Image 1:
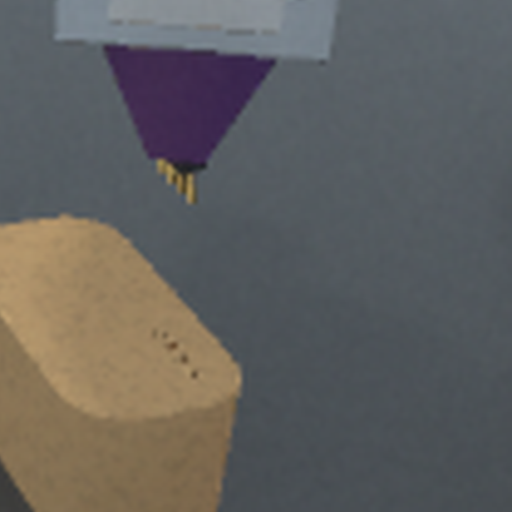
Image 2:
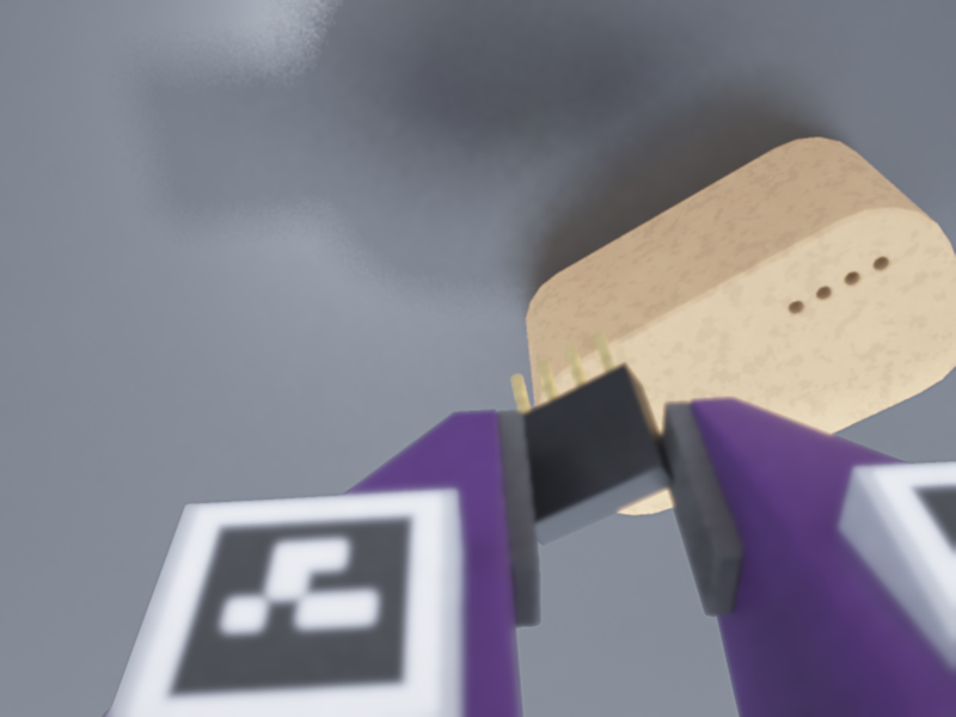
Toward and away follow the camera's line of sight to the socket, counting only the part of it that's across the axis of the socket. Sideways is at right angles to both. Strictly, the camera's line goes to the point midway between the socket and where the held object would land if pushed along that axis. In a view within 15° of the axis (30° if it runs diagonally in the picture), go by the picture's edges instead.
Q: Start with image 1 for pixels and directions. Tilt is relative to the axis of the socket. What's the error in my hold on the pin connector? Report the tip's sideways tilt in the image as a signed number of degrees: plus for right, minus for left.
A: 13°

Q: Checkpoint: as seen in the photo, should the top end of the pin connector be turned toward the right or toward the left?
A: right

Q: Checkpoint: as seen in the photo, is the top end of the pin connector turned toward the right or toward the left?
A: left

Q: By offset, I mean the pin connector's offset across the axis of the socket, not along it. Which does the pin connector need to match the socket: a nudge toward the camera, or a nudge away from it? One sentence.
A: It needs a nudge toward the camera.

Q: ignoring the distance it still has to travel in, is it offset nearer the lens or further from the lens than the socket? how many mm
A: further from the lens, 33.9 mm

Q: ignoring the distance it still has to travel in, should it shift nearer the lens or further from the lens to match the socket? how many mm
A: nearer the lens, 33.9 mm

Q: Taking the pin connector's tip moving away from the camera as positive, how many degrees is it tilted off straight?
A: 8°

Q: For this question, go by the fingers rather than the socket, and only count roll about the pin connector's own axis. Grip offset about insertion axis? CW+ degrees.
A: -29°

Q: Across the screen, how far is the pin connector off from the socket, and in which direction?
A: 3.4 mm to the left
